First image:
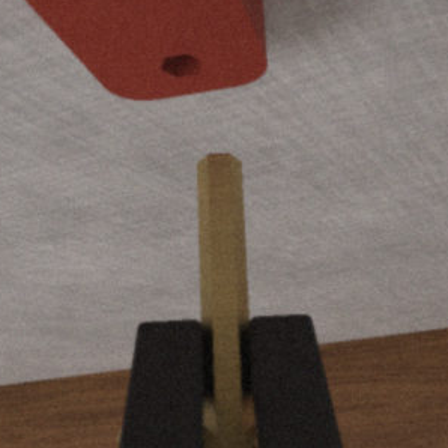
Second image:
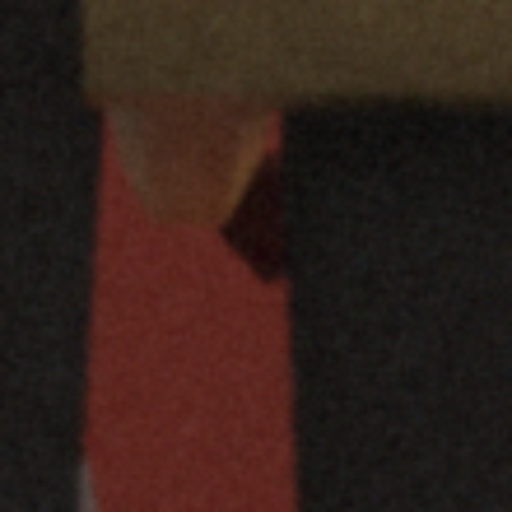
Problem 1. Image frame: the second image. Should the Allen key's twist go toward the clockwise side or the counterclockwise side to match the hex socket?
counterclockwise

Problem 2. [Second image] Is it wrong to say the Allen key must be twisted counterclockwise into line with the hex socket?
No

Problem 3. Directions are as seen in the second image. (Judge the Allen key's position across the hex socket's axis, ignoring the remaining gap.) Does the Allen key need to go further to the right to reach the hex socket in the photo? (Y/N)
Y

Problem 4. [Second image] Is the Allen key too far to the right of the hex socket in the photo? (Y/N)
N

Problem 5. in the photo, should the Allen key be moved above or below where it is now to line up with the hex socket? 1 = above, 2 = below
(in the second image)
2
